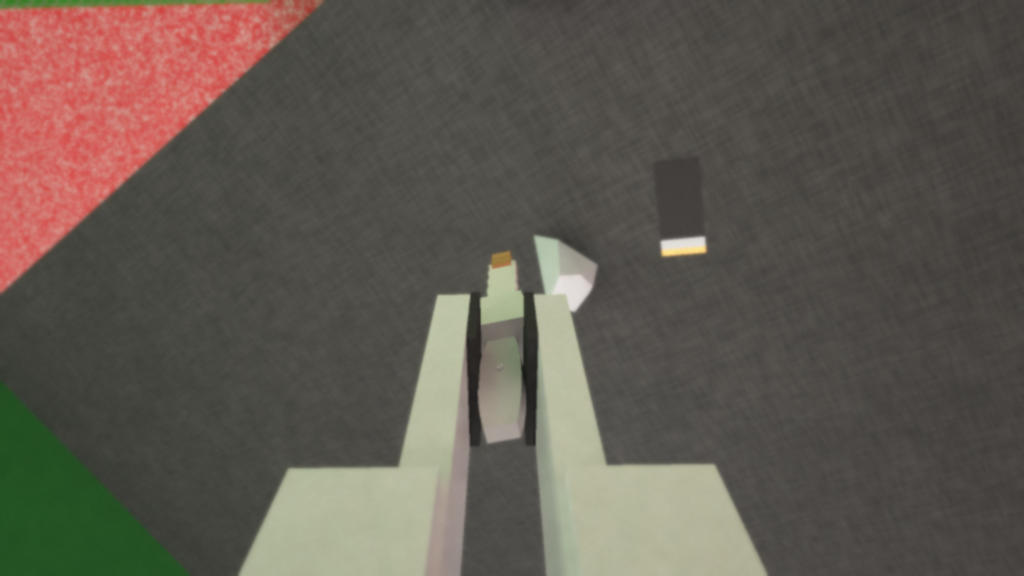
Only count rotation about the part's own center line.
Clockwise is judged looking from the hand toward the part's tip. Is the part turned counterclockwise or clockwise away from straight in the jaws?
Counterclockwise
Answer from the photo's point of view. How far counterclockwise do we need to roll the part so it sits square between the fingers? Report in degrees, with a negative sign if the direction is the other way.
-12
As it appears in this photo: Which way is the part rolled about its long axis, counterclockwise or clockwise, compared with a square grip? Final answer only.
Counterclockwise
